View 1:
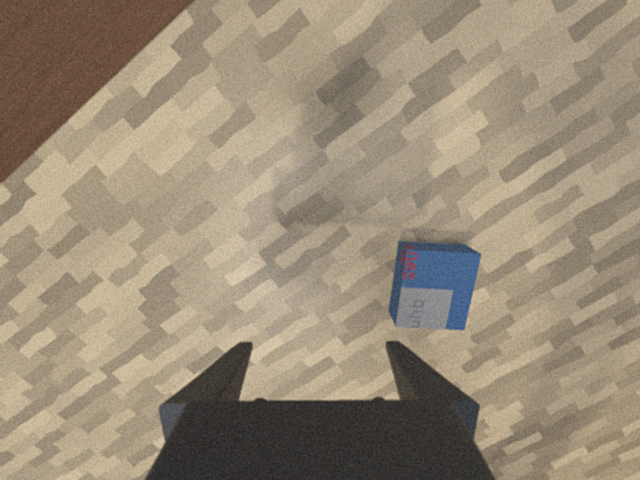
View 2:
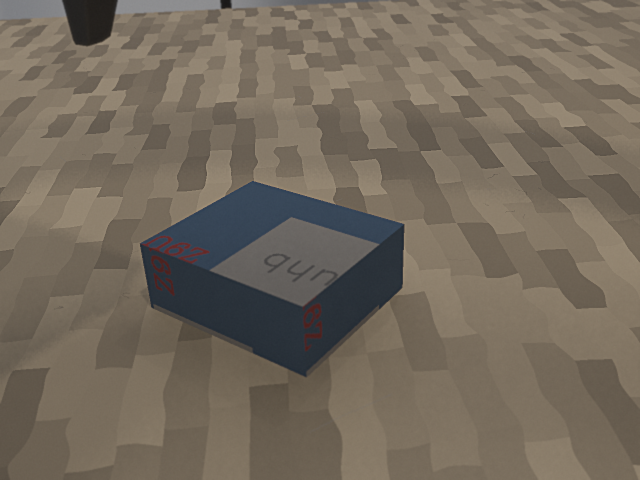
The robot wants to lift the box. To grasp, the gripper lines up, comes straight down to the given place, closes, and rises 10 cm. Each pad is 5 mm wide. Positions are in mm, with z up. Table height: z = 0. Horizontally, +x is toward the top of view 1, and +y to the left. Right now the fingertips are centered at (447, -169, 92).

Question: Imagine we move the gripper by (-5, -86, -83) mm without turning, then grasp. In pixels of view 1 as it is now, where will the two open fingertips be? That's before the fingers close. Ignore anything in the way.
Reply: (388, 283) and (472, 283)

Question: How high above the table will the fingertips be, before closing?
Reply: 9 mm

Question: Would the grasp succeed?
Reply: Yes.

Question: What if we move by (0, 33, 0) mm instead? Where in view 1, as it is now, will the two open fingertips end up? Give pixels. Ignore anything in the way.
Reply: (185, 345) and (318, 344)

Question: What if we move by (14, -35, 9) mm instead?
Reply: (325, 331) and (471, 330)

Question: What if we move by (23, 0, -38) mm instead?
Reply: (263, 272) and (373, 271)

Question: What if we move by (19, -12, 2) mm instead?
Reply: (274, 311) and (414, 310)
